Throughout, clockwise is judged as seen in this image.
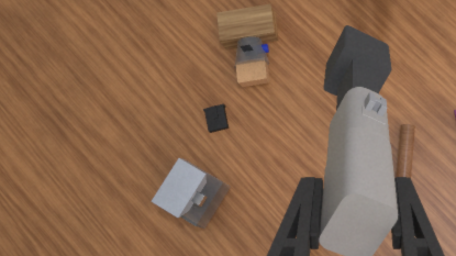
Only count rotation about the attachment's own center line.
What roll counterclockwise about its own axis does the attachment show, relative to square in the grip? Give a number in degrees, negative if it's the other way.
-26
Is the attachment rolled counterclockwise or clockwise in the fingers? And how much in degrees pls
clockwise, 26 degrees
